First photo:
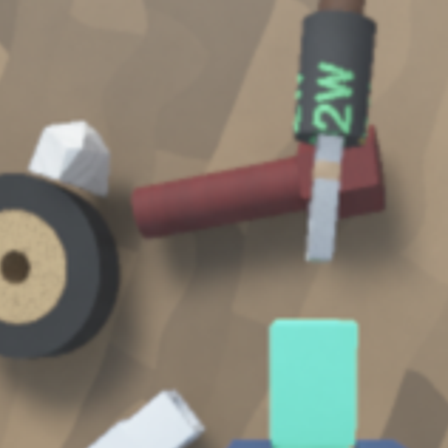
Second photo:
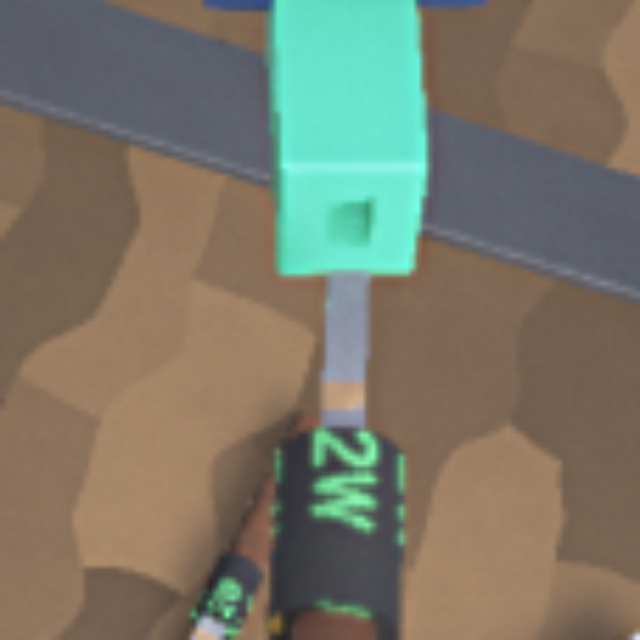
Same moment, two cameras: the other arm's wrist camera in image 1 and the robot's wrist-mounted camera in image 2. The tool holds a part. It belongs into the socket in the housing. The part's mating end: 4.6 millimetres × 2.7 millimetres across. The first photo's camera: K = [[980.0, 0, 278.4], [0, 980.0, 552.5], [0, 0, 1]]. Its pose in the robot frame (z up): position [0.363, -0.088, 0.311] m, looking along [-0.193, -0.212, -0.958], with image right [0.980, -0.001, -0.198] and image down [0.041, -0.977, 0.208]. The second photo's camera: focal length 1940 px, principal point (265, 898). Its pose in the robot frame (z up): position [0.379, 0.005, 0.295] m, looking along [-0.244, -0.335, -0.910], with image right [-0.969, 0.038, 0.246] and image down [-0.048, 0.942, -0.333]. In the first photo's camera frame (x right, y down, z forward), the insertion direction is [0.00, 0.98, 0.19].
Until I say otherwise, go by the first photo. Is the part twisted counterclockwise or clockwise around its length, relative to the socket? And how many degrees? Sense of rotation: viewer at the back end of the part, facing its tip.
Can't tell exactly from this view: somewhere between 22.0 deg clockwise and 9.0 deg counterclockwise. A closer look or another angle would help.
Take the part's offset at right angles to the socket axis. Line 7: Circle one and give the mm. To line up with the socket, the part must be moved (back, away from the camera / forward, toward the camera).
Back, away from the camera, 3 mm
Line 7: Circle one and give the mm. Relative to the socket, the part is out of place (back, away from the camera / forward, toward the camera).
Forward, toward the camera, 3 mm
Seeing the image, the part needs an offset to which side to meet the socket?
The left
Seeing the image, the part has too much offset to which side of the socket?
The right
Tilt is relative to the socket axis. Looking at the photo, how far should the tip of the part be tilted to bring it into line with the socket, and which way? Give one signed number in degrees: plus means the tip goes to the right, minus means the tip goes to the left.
4.7°
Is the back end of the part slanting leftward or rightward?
It slants rightward.
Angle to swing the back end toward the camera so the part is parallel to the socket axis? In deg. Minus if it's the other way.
+0.3
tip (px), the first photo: (318, 260)
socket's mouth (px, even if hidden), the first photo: (311, 322)
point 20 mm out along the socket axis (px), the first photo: (313, 151)
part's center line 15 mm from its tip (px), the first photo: (330, 127)
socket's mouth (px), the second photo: (349, 224)
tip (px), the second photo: (347, 287)
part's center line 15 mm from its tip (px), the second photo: (339, 480)
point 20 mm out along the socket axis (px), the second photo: (363, 472)
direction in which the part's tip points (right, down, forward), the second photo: [0.05, -0.95, 0.32]
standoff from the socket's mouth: 0.7 cm
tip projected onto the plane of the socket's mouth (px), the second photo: (342, 200)
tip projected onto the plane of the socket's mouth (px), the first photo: (318, 321)
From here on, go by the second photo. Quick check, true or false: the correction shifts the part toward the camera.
False
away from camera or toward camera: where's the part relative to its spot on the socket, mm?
toward camera, 3 mm
